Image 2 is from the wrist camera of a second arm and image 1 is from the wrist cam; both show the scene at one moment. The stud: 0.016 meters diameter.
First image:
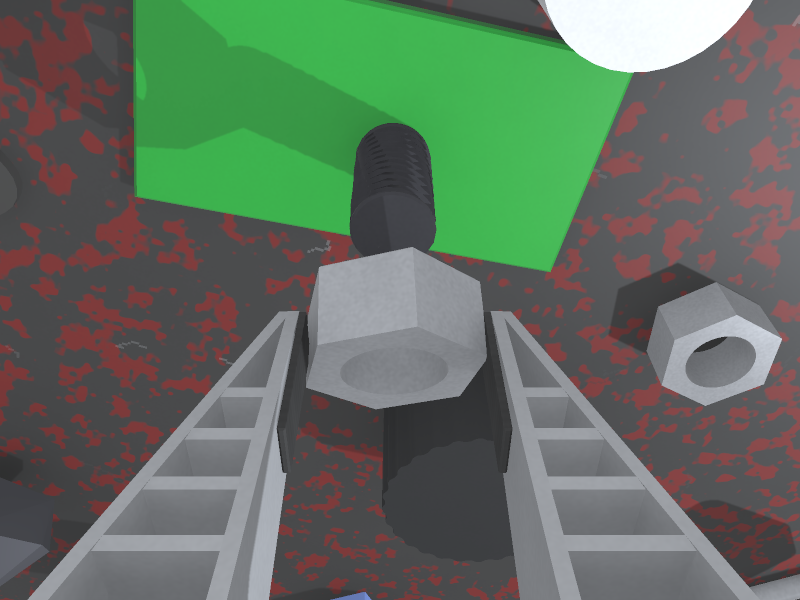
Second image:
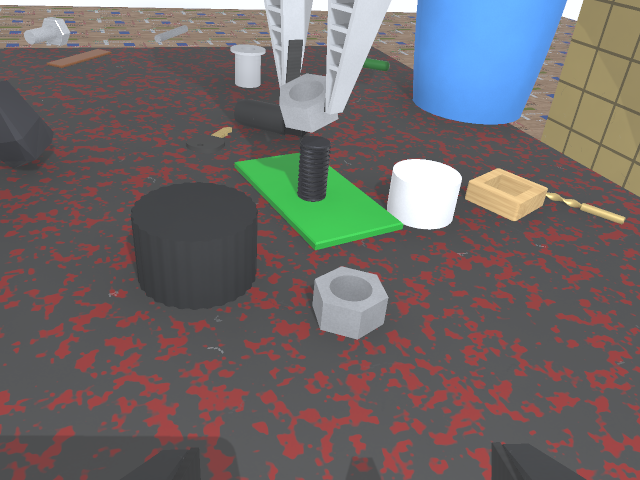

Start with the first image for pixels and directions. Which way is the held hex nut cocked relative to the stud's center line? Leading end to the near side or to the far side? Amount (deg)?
Near side, 22°
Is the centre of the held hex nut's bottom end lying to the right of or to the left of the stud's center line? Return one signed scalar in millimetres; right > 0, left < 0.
-0.2
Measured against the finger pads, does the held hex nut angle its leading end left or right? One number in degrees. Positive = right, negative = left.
-2
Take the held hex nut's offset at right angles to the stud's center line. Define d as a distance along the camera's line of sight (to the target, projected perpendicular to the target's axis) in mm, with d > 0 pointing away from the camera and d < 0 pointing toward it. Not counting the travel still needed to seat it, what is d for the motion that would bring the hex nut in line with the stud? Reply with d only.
-3.8
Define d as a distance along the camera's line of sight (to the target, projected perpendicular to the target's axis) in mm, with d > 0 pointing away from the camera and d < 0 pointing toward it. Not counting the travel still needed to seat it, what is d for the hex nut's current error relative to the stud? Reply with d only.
3.8
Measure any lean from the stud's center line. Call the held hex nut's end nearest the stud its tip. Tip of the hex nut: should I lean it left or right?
Right.
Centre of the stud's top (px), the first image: [392, 231]
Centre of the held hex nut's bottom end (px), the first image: [391, 297]
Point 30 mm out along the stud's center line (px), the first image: [392, 339]
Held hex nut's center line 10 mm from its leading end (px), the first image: [393, 351]
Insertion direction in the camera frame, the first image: [0.00, -0.60, 0.80]
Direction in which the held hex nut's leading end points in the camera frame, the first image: [-0.04, -0.86, 0.51]
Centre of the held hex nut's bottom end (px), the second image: [312, 114]
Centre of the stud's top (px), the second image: [315, 141]
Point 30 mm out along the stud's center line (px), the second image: [320, 82]
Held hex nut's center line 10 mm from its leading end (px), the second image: [307, 97]
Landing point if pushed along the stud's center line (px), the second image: [309, 142]
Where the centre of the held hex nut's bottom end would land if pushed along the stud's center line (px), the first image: [391, 249]
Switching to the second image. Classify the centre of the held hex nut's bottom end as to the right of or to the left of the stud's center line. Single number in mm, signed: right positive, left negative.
-2.9
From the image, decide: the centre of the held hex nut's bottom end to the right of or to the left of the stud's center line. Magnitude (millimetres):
Left, 2.9 mm
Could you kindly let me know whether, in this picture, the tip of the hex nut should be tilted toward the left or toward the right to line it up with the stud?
The tip should be tilted toward the left.
